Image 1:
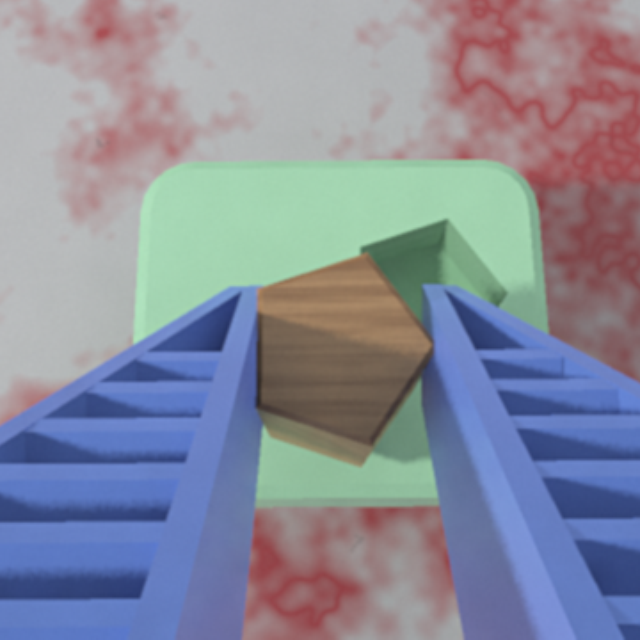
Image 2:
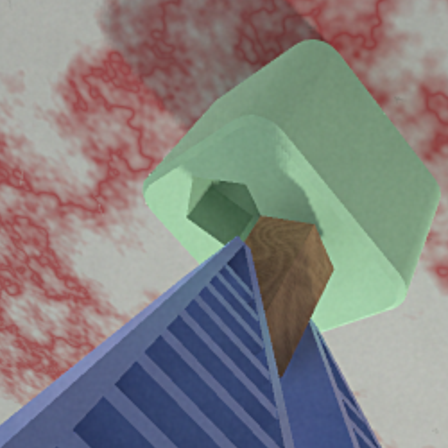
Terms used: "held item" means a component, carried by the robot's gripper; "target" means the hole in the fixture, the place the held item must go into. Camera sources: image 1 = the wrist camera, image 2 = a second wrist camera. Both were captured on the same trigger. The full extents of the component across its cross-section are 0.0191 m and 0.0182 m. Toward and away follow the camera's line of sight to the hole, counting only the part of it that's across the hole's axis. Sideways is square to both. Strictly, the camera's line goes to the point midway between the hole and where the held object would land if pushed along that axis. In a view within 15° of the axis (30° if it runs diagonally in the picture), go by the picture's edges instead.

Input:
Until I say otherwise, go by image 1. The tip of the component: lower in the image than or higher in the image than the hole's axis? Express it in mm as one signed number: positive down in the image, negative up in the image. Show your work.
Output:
Tip at (335, 388), hole at (426, 293)
Gap along the axis ≈ 5.1 mm
Pushed straight in, it lands at (334, 393)
Its miss has a component of 100.1 px down in the image
Scale that way ≈ 7.62 px/mm
Offset = 100.1 / 7.62 = 13.1 mm
=> 13.1

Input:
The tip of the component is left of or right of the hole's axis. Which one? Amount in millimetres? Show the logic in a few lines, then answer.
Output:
Tip at (335, 388), hole at (426, 293)
Gap along the axis ≈ 5.1 mm
Pushed straight in, it lands at (334, 393)
Its miss has a component of 93.6 px left
Scale that way ≈ 7.55 px/mm
Offset = 93.6 / 7.55 = 12.4 mm
=> left, 12.4 mm

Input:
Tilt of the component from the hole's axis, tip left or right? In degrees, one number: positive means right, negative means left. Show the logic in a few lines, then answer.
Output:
Tip at (335, 388)
30 mm back along its center line: (337, 348)
If it were straight, that would be at (337, 349)
The difference has a component of 0.0 px right
At about 9.97 px/mm, that's 0.0 / 9.97 = 0.0 mm
Its rear end leans asin(0.0 / 30) = 0° that way
=> 0
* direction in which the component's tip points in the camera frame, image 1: [0.00, 0.37, 0.93]
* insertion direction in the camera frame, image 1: [0.00, 0.37, 0.93]
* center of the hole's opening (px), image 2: (224, 212)
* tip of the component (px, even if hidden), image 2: (291, 248)
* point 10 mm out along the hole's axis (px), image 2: (205, 239)
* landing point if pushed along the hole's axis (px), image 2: (299, 233)
